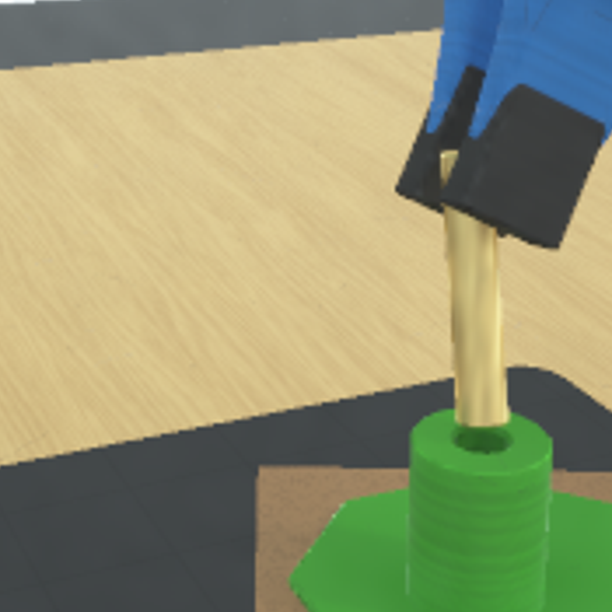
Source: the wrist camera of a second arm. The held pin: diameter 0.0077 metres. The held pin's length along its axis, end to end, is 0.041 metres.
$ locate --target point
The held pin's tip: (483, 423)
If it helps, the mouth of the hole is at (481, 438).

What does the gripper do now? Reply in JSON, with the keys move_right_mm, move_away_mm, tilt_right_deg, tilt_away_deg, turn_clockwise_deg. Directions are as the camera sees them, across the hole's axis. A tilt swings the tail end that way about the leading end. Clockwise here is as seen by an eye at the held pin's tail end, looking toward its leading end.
{"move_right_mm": -0.1, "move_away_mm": 0.0, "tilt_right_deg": 6, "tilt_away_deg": -13, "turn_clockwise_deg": 0}

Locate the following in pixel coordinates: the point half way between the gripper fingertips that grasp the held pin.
(472, 220)

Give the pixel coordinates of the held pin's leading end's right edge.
(505, 423)

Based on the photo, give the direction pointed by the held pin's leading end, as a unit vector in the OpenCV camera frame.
[0.06, 1.00, 0.01]

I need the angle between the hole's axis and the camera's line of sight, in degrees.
63

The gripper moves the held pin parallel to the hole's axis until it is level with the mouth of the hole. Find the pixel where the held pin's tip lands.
(482, 438)

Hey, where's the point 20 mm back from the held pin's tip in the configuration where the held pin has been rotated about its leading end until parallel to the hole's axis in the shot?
(488, 299)
